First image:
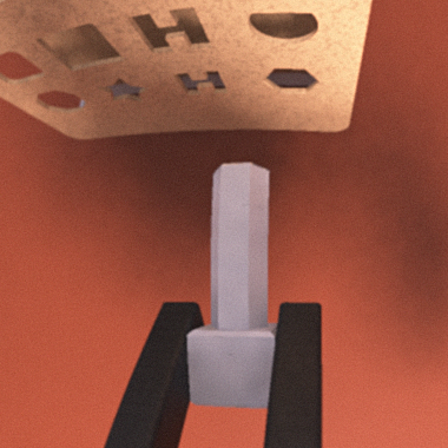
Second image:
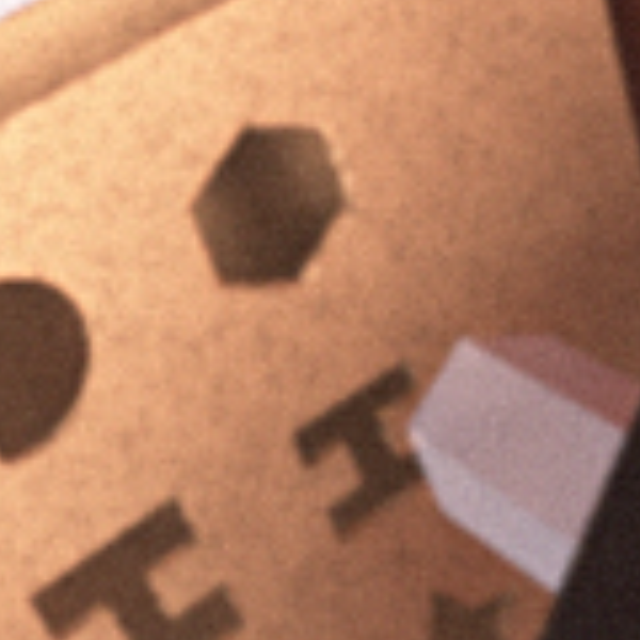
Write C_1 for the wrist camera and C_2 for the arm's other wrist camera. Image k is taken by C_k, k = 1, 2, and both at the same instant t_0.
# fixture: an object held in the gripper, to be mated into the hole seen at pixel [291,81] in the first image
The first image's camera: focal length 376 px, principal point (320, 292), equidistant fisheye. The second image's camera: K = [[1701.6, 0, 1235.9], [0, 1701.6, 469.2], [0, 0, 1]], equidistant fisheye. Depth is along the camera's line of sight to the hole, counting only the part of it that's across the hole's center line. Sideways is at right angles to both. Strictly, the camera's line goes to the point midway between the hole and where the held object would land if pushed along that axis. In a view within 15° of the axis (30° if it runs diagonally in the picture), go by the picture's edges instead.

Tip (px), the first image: (241, 170)
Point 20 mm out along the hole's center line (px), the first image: (284, 152)
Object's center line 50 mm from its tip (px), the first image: (240, 374)
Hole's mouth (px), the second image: (276, 207)
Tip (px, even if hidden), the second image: (491, 419)
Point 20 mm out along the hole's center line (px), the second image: (392, 286)
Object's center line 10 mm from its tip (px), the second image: (566, 468)
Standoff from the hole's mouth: 24.3 mm
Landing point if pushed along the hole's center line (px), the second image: (339, 309)
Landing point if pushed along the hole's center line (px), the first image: (251, 85)
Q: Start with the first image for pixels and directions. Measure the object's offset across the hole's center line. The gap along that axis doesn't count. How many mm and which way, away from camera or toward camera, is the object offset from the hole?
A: 3.7 mm away from the camera.
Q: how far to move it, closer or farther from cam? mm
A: closer, 3.7 mm
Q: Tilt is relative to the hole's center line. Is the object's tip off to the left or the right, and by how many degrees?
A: The left, 3°
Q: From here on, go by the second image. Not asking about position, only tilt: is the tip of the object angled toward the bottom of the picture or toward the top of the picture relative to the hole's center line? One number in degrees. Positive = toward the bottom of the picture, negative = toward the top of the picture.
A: +2
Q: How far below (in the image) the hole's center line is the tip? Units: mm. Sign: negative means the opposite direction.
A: +3.6
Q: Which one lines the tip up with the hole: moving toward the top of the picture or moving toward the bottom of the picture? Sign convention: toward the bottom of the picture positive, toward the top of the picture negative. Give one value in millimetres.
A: -3.6
